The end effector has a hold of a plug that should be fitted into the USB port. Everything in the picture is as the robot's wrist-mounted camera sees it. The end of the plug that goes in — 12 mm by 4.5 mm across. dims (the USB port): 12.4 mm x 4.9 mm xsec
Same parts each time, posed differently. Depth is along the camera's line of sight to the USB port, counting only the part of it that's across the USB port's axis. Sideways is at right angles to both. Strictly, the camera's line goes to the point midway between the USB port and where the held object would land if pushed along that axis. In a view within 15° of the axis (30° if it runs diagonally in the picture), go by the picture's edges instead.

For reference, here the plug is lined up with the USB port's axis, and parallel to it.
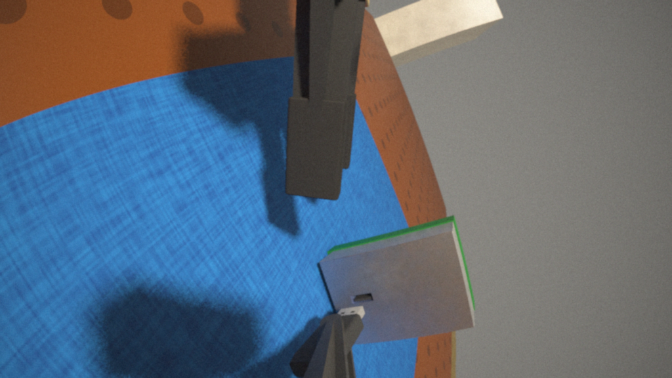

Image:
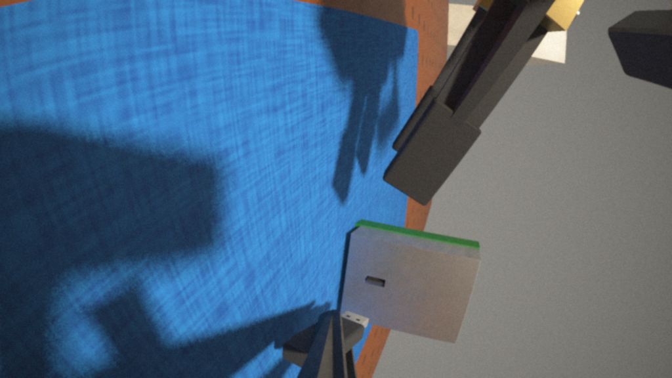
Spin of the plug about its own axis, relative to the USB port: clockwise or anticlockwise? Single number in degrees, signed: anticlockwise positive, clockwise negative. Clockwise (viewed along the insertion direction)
0
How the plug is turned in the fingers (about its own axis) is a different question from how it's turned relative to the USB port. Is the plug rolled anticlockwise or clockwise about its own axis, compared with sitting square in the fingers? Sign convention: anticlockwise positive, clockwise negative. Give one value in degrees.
-26
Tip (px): (357, 318)

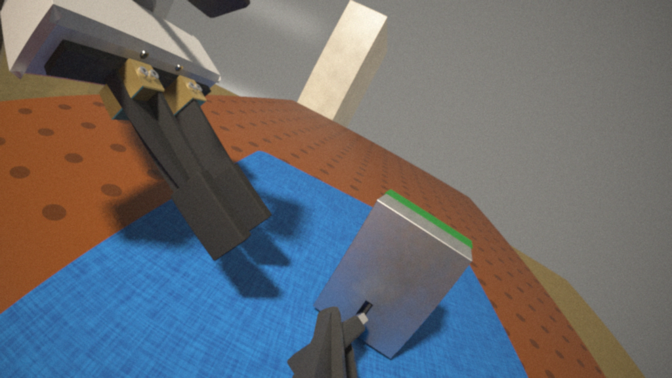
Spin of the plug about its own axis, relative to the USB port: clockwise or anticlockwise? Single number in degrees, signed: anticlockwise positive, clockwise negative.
-21
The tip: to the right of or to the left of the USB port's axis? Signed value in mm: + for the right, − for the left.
0.1
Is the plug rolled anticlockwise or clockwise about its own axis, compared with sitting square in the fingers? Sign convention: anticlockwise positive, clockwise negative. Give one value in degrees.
21
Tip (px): (356, 321)

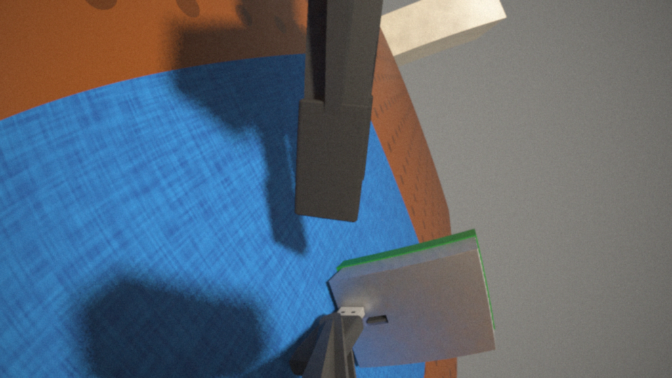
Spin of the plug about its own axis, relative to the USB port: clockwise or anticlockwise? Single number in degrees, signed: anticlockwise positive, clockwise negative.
-7
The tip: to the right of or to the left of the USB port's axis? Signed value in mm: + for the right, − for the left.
-12.2
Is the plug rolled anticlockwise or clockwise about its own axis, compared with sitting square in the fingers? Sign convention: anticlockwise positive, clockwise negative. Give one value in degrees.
-7
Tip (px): (352, 310)

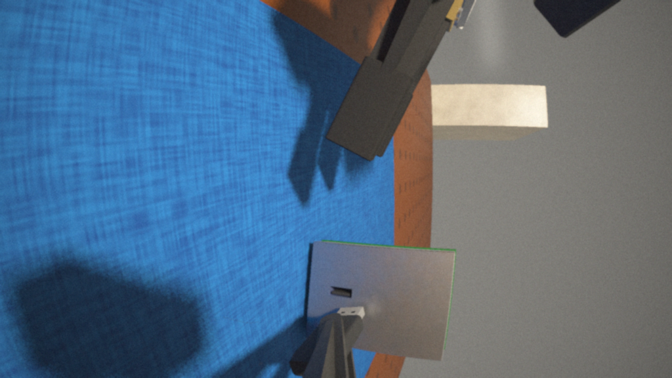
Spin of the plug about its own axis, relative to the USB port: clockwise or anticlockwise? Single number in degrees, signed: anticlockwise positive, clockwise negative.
13
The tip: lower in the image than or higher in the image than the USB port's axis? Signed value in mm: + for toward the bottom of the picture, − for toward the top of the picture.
11.5
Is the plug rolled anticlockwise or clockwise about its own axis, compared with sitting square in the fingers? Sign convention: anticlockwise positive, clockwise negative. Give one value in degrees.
-5
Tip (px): (352, 310)

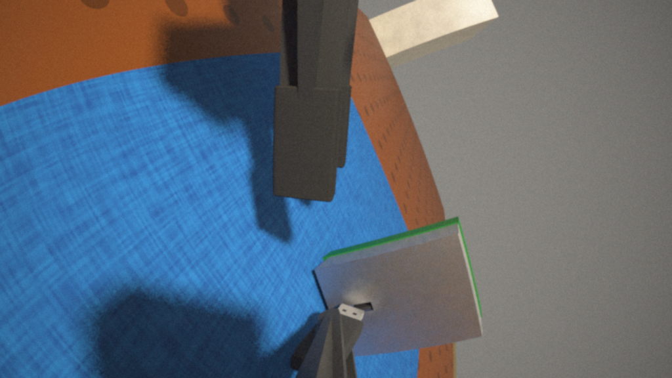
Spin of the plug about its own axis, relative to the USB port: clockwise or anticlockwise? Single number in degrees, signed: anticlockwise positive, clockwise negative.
-30
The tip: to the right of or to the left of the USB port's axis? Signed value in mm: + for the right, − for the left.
-2.8
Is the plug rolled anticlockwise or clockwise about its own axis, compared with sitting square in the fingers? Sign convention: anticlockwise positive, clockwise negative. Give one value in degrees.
-29
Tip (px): (352, 310)

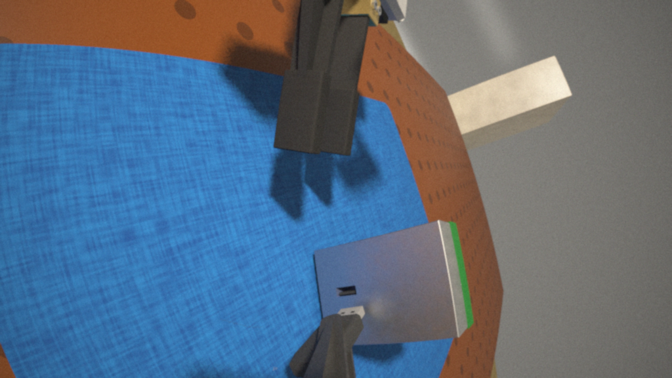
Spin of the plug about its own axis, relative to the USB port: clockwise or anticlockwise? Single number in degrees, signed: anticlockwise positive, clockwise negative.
0
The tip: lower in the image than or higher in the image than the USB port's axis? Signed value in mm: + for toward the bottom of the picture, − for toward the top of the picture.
10.9
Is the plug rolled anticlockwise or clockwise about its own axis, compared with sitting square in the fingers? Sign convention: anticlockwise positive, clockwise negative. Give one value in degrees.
0
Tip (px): (352, 311)

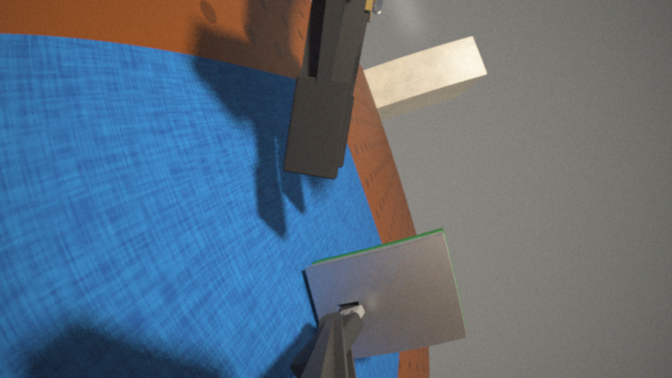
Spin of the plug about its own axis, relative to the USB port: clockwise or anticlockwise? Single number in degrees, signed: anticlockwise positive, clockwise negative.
10
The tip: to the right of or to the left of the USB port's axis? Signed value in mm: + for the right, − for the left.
3.5
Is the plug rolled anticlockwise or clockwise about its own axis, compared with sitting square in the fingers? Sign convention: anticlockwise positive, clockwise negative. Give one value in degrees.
10
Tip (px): (353, 311)
